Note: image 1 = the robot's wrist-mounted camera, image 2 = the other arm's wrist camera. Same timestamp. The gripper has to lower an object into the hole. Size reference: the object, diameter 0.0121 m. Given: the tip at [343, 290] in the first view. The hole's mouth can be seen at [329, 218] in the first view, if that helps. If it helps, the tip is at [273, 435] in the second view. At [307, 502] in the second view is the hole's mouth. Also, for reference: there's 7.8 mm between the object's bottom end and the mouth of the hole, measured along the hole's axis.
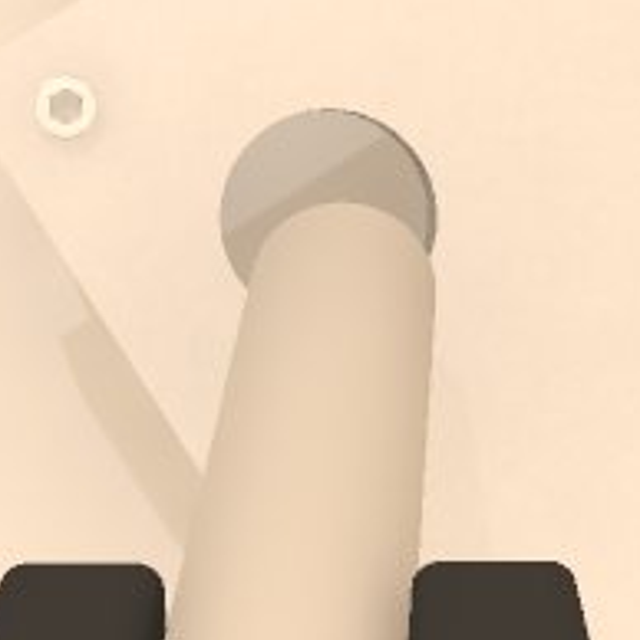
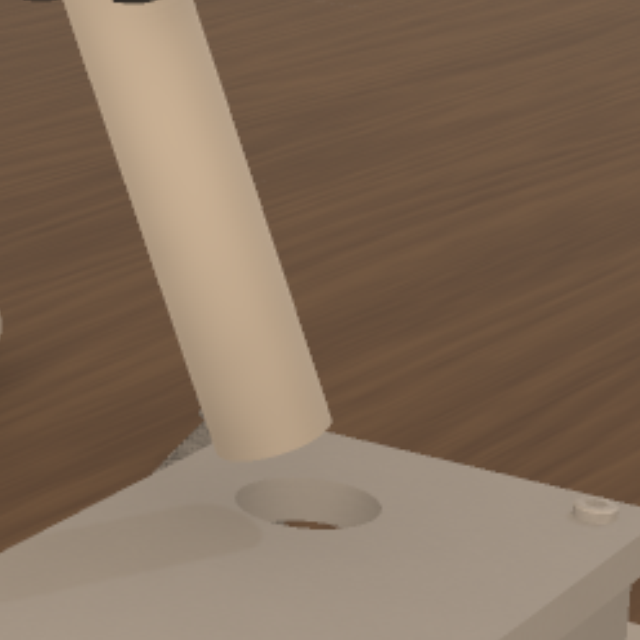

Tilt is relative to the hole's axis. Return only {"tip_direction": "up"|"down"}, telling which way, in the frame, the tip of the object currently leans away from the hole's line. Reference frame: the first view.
{"tip_direction": "up"}
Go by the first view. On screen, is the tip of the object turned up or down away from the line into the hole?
up
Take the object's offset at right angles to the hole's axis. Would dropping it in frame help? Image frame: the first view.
No
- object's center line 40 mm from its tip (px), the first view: [302, 561]
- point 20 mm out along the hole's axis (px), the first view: [361, 224]
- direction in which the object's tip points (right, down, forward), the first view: [0.02, -0.40, 0.92]
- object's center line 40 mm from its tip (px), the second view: [151, 69]
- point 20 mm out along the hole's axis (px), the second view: [318, 316]
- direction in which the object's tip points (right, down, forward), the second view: [0.33, 0.93, 0.17]
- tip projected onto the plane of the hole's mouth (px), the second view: [269, 508]
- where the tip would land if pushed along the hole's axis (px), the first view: [331, 284]
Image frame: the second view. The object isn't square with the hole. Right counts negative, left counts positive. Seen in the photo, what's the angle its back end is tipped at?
20°
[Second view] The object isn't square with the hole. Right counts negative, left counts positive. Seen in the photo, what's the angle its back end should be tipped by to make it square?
-20°
